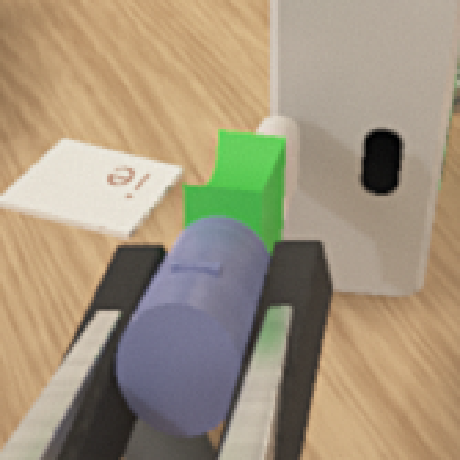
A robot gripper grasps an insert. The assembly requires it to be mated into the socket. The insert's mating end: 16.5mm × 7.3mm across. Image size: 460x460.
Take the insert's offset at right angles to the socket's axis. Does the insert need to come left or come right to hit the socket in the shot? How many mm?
Right, 19 mm
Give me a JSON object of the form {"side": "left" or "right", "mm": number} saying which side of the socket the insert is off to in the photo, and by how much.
{"side": "left", "mm": 19}
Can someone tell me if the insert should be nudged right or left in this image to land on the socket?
It should be nudged right.
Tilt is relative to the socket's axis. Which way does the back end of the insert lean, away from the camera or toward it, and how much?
Toward the camera, 11 degrees.
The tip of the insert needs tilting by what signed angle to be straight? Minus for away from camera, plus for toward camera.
+11°
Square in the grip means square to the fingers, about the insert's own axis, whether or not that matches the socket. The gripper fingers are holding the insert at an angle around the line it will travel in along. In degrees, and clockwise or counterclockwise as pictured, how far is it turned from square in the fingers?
10 degrees, clockwise
